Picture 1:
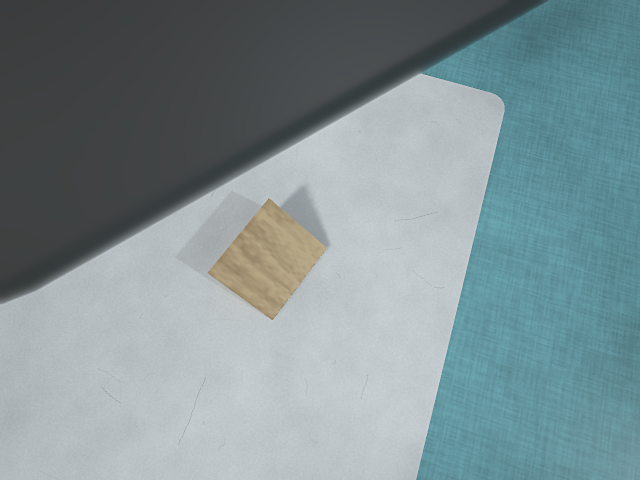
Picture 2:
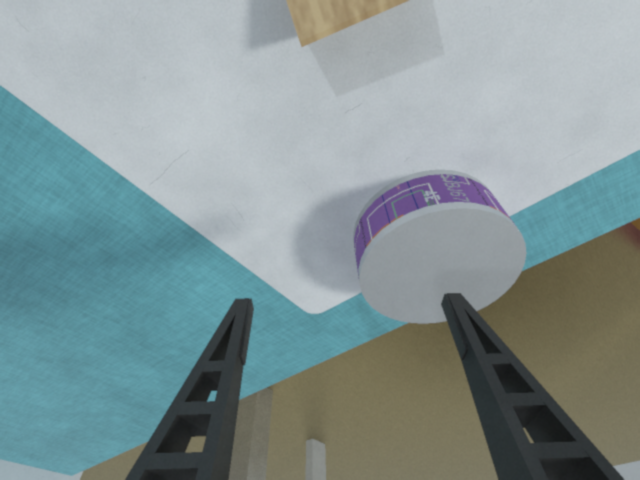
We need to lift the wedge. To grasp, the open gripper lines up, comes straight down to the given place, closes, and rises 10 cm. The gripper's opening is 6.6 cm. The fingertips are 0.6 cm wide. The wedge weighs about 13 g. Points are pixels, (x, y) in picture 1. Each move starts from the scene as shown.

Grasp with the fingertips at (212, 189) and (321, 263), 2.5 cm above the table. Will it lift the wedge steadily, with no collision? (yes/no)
no

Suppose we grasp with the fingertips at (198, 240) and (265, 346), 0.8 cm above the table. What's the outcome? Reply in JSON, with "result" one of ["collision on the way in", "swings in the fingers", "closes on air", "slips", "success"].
{"result": "slips"}
